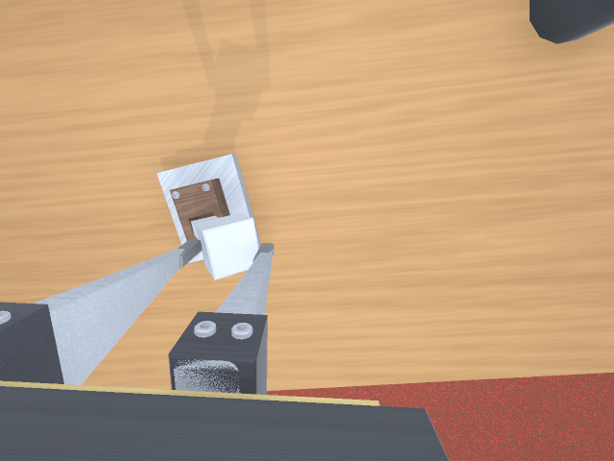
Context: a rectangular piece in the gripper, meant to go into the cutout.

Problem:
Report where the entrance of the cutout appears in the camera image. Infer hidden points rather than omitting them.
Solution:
(202,223)
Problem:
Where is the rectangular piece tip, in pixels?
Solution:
(204,225)
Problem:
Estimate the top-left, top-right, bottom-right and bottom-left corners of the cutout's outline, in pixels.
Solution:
(188,218), (212,213), (217,228), (193,234)
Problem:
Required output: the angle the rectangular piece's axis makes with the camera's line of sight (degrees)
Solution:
11
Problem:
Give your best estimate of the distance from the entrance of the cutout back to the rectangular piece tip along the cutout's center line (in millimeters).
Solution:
13
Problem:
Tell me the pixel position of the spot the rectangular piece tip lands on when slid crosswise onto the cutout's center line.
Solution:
(197,227)
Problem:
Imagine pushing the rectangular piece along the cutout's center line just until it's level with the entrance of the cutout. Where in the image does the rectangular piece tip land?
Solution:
(209,222)
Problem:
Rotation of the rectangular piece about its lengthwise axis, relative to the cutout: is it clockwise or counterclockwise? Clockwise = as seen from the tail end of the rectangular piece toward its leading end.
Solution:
clockwise
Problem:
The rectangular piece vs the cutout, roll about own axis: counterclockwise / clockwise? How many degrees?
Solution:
4 degrees clockwise
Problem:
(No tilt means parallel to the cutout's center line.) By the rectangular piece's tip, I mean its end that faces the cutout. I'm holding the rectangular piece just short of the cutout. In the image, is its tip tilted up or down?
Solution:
Down
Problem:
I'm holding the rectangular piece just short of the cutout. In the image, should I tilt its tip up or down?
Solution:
Up
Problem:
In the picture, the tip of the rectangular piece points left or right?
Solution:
left
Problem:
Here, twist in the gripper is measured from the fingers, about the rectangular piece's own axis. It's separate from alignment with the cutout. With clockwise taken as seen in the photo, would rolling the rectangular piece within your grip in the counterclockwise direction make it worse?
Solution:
Yes
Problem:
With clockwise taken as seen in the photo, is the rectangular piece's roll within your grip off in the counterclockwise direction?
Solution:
Yes
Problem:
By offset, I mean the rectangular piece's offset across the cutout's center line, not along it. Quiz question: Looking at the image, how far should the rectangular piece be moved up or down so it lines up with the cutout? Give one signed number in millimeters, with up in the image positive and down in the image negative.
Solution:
-2 mm
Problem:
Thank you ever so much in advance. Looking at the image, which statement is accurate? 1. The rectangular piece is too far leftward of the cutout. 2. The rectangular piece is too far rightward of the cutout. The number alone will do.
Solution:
2
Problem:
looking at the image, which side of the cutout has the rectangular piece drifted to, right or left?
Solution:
right
